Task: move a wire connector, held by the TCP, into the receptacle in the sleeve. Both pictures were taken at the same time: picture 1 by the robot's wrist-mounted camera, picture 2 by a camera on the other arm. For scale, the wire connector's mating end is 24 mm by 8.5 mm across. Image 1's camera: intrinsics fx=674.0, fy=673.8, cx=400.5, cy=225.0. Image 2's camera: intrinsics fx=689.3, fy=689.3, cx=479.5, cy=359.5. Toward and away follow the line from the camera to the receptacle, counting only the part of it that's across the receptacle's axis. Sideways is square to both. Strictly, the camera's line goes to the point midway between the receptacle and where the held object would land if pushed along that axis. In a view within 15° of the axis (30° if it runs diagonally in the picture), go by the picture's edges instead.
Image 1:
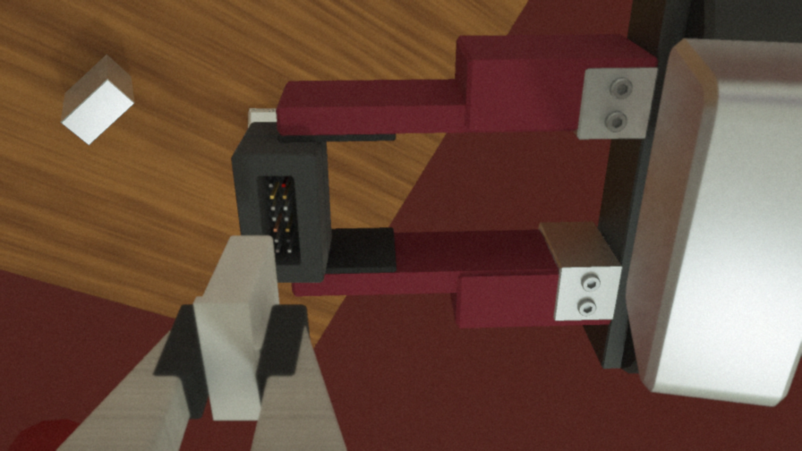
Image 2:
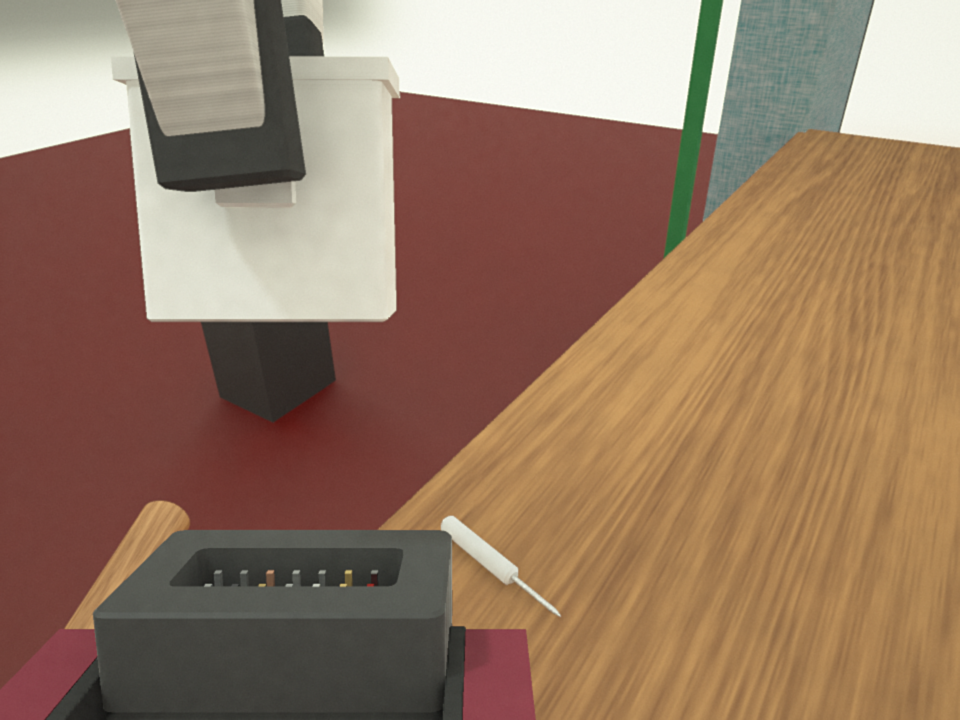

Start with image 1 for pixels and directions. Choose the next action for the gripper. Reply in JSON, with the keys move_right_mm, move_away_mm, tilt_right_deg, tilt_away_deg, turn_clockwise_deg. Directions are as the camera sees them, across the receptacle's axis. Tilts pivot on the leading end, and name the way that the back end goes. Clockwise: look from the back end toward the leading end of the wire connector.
{"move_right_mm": 0.1, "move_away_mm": -0.1, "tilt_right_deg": 0, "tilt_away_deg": 0, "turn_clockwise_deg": 0}
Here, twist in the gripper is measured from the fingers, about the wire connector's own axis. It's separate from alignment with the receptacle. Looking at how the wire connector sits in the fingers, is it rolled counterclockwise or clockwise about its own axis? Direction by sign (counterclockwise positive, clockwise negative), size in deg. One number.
0
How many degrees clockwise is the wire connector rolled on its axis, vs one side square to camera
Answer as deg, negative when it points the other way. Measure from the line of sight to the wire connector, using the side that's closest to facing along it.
-21
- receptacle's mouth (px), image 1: (279, 222)
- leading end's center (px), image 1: (257, 286)
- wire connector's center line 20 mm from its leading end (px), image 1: (235, 348)
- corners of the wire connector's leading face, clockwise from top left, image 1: (229, 235), (272, 235), (282, 333), (242, 333)
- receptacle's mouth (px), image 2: (292, 566)
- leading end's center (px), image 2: (278, 316)
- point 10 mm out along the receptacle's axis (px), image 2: (287, 481)
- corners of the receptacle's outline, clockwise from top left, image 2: (199, 548), (405, 548), (396, 586), (165, 586)
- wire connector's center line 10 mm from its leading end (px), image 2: (272, 219)
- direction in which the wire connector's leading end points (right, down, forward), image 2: [0.00, 0.98, 0.19]
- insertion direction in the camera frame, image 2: [0.00, 0.98, 0.19]
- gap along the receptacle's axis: 28.2 mm
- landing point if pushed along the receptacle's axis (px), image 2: (291, 566)
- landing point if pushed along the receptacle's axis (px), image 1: (279, 222)
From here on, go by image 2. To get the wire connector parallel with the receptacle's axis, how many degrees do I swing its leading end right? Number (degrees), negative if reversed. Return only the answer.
0
